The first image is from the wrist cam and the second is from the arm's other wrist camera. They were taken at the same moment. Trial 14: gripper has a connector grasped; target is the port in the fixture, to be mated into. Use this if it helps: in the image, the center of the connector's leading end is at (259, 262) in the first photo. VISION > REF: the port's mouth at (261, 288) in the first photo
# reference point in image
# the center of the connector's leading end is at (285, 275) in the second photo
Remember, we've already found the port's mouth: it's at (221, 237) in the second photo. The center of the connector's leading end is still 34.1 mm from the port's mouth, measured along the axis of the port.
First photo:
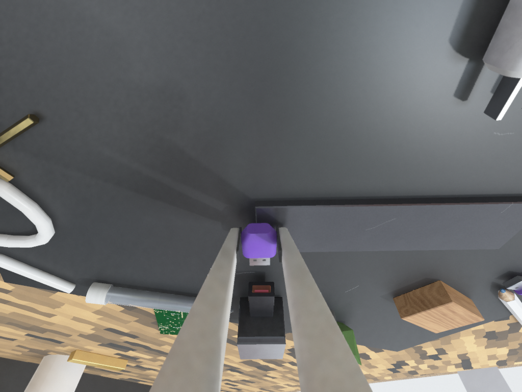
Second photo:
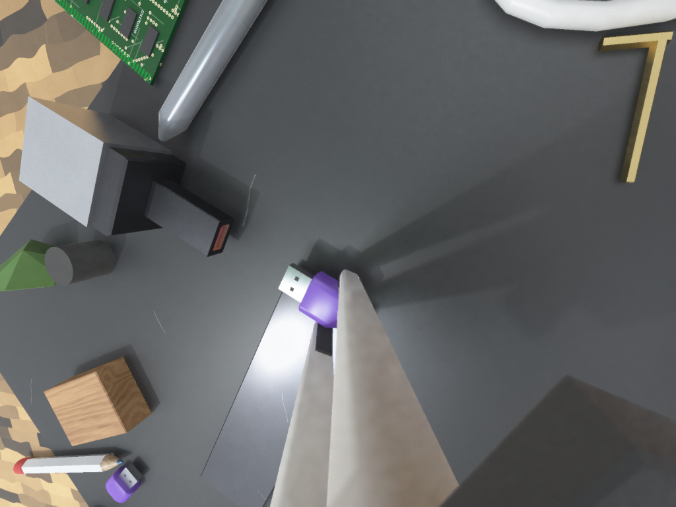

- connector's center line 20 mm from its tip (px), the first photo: (259, 242)
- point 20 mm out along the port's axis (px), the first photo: (261, 274)
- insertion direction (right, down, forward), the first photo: [0.00, 0.73, 0.68]
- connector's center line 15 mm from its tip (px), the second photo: (315, 294)
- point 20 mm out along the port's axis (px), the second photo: (257, 260)
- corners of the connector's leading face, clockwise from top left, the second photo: (288, 264), (293, 262), (282, 285), (277, 288)
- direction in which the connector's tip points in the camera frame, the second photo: [-0.85, -0.49, 0.18]
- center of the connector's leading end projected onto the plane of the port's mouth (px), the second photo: (221, 235)
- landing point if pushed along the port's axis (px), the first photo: (259, 288)
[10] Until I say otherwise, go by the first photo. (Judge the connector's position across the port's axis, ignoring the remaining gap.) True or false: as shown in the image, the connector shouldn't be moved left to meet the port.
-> True
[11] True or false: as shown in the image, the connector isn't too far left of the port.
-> False
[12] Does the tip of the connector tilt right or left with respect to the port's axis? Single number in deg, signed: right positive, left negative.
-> 1
